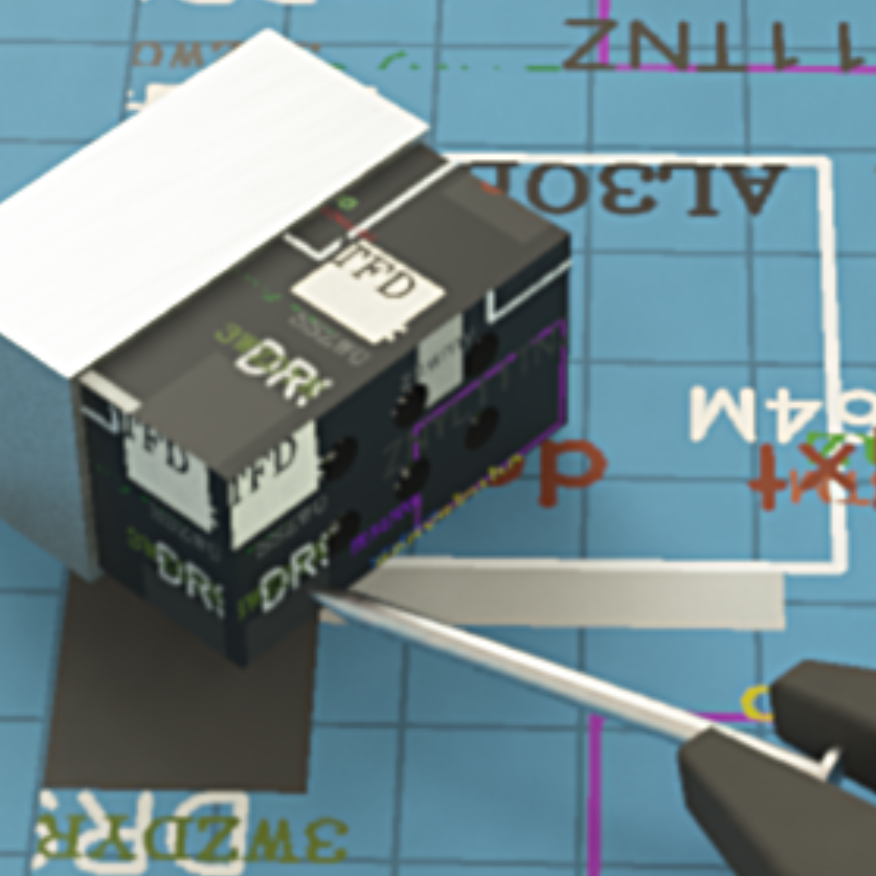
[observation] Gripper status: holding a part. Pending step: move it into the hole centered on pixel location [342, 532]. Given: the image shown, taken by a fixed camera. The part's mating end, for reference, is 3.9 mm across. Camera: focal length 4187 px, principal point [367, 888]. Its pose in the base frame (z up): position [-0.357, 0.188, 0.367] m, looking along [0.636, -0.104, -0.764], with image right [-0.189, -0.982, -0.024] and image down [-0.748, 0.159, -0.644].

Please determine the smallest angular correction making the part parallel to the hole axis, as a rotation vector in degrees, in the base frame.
[0, 0, -16]
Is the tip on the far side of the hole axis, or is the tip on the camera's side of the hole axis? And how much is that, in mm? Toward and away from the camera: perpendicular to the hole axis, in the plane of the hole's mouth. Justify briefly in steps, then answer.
Tip at [308, 590], hole at [342, 532]
Gap along the axis ≈ 3.9 mm
Pushed straight in, it lands at [284, 573]
Its miss has a component of 25.1 px towards the camera
Scale that way ≈ 4.29 px/mm
Offset = 25.1 / 4.29 = 5.9 mm
=> camera's side, 5.9 mm
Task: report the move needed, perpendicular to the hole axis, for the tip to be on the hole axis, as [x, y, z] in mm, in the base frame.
[5.7, -8.1, -0.3]
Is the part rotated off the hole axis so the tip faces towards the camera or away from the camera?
towards
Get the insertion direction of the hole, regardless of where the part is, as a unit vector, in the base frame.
[0.82, 0.57, 0.00]
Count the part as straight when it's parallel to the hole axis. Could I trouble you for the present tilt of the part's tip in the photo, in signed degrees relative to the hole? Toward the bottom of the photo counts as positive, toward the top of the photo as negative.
+13°
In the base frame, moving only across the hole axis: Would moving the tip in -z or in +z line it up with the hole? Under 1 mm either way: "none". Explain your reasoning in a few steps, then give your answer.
Move down in the image ≈ -8.0 mm, along [-0.47, 0.68, -0.56]
Move away from the camera ≈ 5.8 mm, along [0.32, -0.46, -0.83]
z: -8.0 × -0.56 + 5.8 × -0.83 = -0.3 mm
=> none
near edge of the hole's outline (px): [332, 524]
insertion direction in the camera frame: [-0.72, -0.52, 0.46]
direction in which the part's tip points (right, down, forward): [-0.88, -0.35, 0.32]
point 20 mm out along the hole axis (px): [464, 614]
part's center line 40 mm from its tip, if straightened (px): [558, 761]
